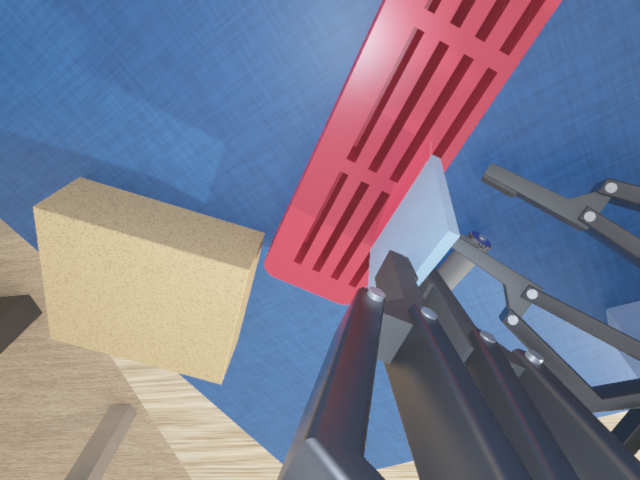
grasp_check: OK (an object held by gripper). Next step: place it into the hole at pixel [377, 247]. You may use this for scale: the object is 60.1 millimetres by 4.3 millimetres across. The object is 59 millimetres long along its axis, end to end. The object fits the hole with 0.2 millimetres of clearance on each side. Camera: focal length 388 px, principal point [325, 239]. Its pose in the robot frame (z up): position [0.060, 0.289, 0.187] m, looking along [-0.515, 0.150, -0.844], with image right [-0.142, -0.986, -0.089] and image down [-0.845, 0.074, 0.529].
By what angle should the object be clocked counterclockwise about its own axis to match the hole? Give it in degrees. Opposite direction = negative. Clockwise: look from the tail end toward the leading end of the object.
-1

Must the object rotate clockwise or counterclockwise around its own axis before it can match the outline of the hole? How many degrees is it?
1 degree clockwise

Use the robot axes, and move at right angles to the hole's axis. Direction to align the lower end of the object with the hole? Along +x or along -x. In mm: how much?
25.1 mm -x

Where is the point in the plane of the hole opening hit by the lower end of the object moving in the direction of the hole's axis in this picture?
[401, 203]

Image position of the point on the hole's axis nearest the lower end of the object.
[377, 252]

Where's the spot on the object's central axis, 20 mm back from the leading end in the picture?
[403, 231]

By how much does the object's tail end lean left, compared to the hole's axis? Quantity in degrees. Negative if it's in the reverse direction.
+3

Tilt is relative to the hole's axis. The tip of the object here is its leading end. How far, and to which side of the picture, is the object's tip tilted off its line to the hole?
3° to the right

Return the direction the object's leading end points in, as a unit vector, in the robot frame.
[0.07, -0.05, -1.00]

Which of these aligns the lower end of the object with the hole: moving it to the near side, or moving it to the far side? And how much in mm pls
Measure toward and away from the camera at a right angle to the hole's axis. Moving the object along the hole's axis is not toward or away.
24.8 mm to the far side

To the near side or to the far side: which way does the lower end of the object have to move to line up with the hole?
far side

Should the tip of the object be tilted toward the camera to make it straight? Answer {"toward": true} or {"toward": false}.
{"toward": false}

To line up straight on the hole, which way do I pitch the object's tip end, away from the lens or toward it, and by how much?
Away from the lens, 4°

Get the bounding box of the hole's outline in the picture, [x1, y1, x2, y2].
[348, 200, 410, 287]

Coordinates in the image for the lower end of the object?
[402, 208]

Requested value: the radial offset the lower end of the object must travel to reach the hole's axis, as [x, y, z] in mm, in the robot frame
[-25.1, 13.7, 0.0]

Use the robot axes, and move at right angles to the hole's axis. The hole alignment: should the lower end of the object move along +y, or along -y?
+y

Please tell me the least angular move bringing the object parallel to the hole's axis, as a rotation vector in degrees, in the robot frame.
[3, 4, 0]

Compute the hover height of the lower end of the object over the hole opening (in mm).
5.1

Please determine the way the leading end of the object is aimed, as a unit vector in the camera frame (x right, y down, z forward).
[0.13, -0.59, 0.80]
